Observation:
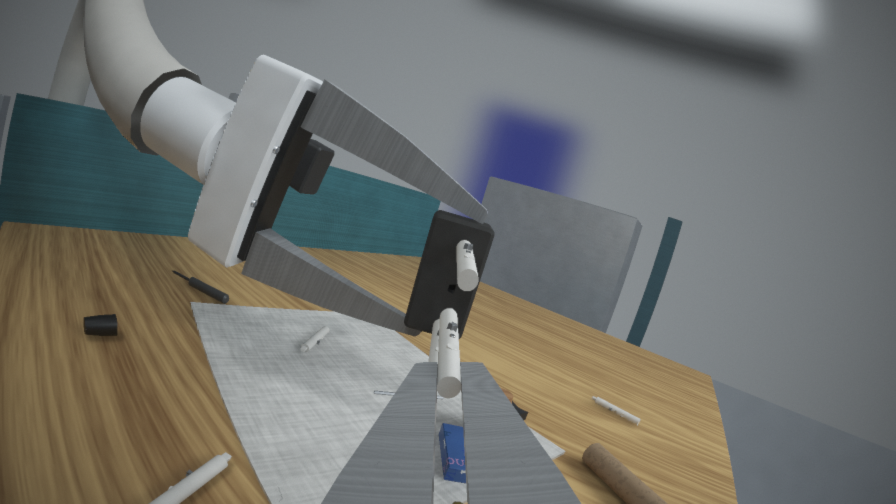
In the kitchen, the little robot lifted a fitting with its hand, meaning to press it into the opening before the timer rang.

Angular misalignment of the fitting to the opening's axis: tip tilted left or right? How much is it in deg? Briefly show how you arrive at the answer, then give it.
Tip at x=448, y=312
50 mm back along its center line: x=448, y=365
If it were straight, that would be at x=446, y=362
The difference has a component of 2.4 px right
At about 2.87 px/mm, that's 2.4 / 2.87 = 0.8 mm
Its tail end leans asin(0.8 / 50) = 1° that way, so its tip points left
Final answer: 1° left
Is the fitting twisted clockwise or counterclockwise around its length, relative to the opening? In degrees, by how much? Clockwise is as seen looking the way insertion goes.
3° clockwise
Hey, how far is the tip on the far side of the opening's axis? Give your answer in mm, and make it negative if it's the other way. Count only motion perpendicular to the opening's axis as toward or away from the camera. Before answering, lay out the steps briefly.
Tip at x=448, y=312, opening at x=451, y=288
Gap along the axis ≈ 25.5 mm
Pushed straight in, it lands at x=449, y=294
Its miss has a component of 6.4 px away from the camera
Scale that way ≈ 1.82 px/mm
Offset = 6.4 / 1.82 = 3.5 mm
Final answer: 3.5
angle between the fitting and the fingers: 0°
